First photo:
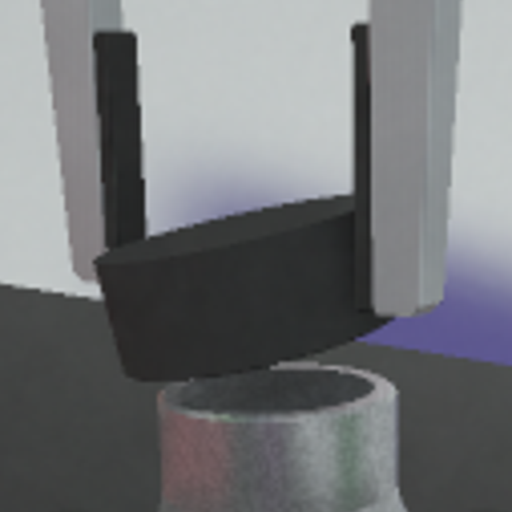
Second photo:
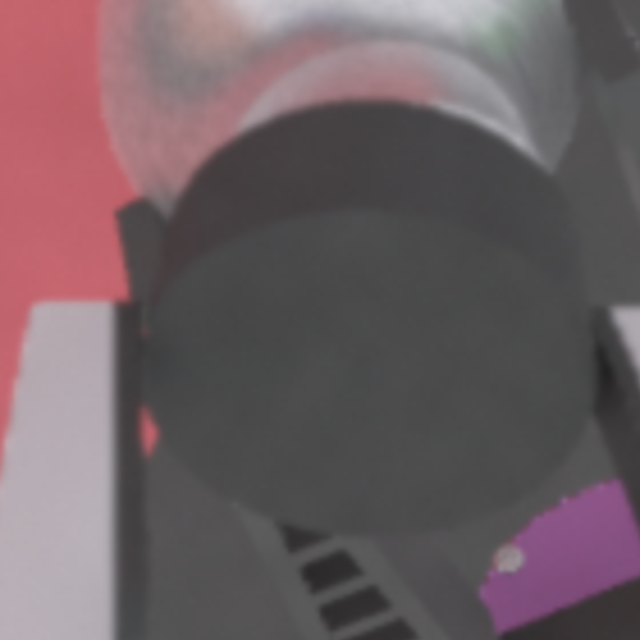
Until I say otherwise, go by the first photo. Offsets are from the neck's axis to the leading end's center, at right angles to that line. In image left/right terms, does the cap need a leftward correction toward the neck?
No

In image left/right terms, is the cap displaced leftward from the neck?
Yes

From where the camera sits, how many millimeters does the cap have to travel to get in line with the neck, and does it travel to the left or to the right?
1.4 mm, to the right

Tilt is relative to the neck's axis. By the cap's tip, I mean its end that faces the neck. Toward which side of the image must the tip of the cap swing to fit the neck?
Left

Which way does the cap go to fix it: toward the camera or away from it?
Toward the camera, 3.2 mm.

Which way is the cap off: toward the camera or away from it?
Away from the camera, 3.2 mm.

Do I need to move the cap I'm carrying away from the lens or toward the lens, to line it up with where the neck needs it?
I need to move it toward the lens.
